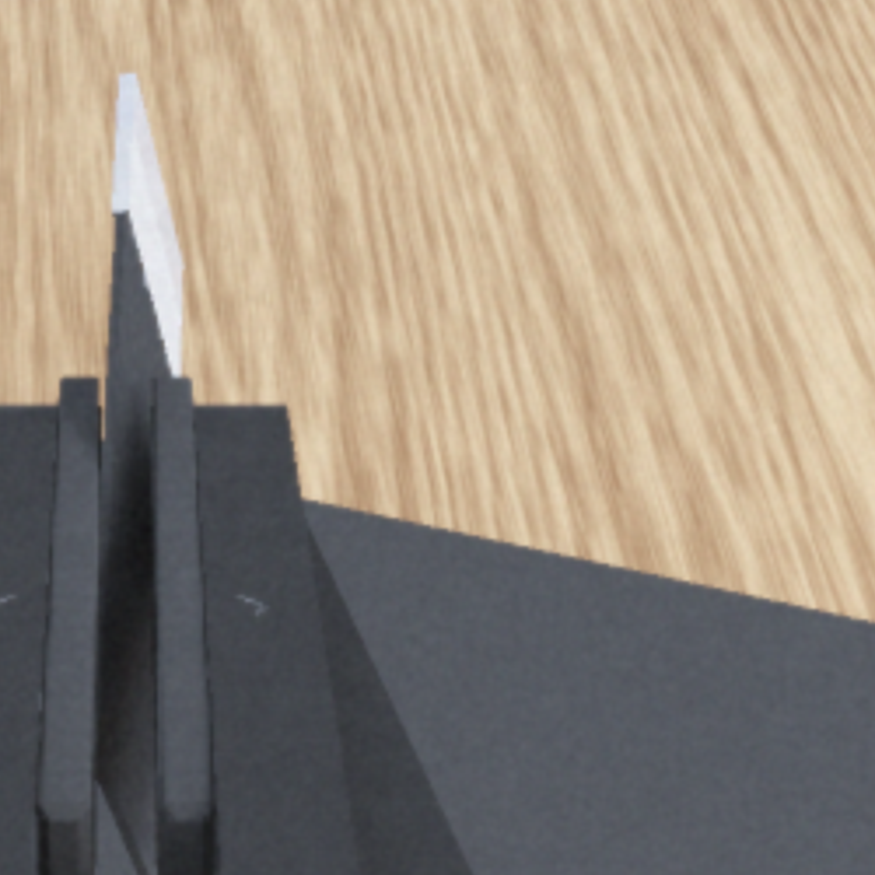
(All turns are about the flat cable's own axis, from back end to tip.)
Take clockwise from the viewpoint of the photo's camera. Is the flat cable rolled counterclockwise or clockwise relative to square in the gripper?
counterclockwise

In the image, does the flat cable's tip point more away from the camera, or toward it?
away

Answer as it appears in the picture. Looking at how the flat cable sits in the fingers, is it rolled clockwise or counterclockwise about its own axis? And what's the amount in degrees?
counterclockwise, 11°

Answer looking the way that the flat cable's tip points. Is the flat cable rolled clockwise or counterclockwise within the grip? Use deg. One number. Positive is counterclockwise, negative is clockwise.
+11

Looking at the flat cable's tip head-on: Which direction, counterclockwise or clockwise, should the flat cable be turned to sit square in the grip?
counterclockwise
